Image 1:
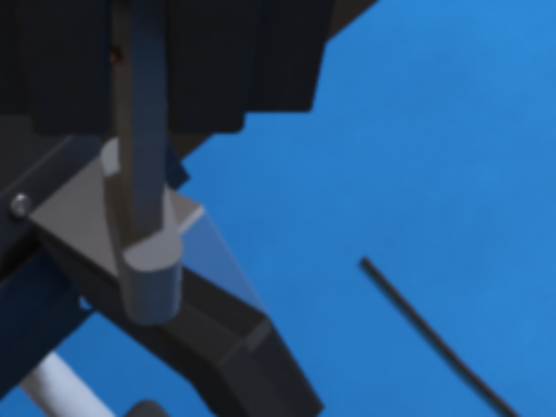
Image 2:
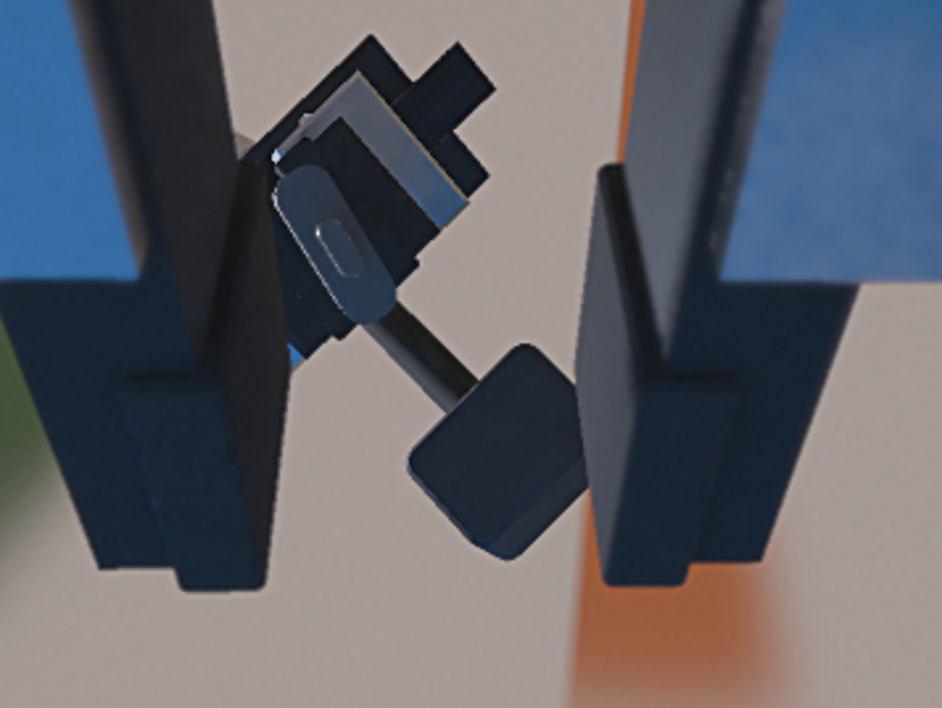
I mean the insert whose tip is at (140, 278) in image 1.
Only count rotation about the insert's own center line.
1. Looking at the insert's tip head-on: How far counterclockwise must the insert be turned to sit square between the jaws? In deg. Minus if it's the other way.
11

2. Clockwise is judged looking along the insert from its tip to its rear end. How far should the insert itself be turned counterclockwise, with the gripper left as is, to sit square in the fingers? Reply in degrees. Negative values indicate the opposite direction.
11

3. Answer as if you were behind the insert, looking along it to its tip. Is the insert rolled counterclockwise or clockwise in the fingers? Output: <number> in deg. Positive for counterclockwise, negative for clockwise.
11

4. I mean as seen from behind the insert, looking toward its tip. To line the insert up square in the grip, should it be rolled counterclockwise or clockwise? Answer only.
clockwise
